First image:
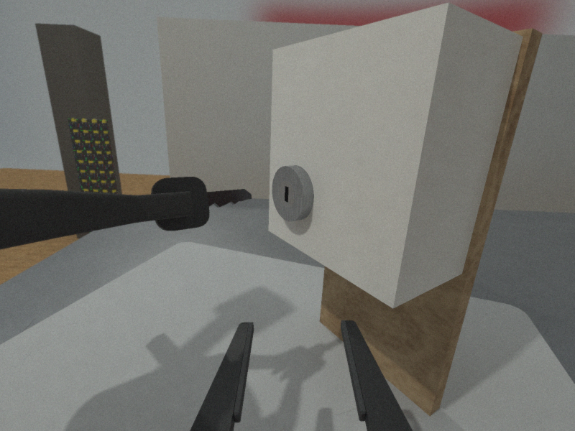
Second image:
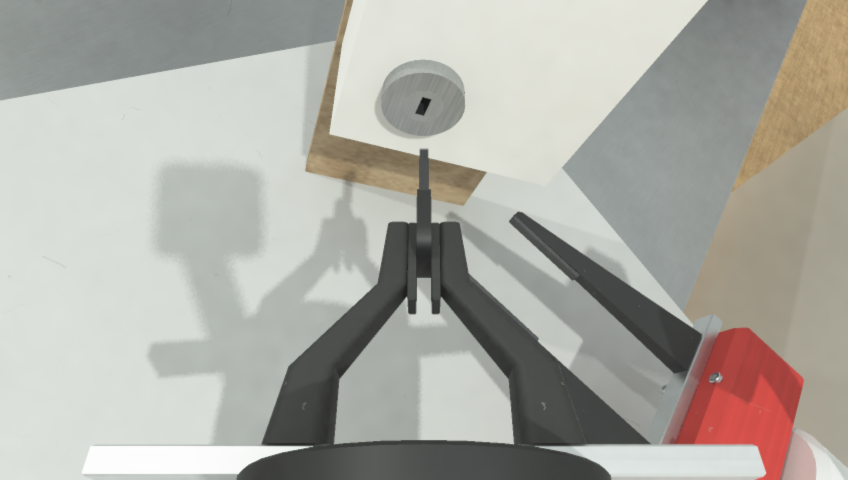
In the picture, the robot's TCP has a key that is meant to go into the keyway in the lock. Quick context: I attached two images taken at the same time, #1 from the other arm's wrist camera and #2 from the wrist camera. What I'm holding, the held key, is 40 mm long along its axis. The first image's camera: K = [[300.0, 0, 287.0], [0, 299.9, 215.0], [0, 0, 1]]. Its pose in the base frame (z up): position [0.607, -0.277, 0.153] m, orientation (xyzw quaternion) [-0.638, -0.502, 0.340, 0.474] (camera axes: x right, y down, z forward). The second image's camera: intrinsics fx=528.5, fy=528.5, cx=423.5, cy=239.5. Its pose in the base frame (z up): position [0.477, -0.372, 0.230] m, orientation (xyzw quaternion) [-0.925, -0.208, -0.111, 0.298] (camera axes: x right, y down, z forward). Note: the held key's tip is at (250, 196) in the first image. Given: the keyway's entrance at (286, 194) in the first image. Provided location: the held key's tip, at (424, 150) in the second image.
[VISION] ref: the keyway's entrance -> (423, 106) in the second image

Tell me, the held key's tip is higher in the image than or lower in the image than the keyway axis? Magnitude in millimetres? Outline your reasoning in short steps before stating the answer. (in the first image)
Tip at (250, 196), keyway at (286, 194)
Gap along the axis ≈ 19.9 mm
Pushed straight in, it lands at (286, 191)
Its miss has a component of 2.2 px toward the top of the picture
Scale that way ≈ 2.06 px/mm
Offset = 2.2 / 2.06 = 1.1 mm
So: Higher, 1.1 mm
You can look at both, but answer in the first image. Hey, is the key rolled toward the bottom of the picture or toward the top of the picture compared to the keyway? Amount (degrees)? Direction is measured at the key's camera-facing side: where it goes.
Up, 19°
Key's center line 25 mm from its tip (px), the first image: (194, 202)
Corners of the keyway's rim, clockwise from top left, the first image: (285, 185), (288, 187), (288, 202), (284, 200)
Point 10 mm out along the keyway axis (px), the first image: (269, 196)
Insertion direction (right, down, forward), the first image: [0.82, -0.15, 0.55]
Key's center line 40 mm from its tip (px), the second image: (424, 264)
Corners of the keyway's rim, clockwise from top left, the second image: (422, 96), (431, 99), (423, 115), (414, 113)
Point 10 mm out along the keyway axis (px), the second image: (422, 129)
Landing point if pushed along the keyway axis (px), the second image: (424, 104)
